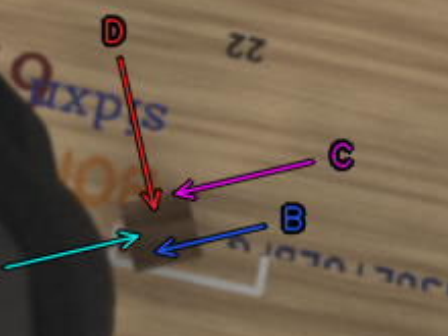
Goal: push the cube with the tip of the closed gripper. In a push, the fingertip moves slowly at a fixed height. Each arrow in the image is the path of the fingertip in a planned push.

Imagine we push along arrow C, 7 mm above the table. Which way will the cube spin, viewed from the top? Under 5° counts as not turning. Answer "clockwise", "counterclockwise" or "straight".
counterclockwise
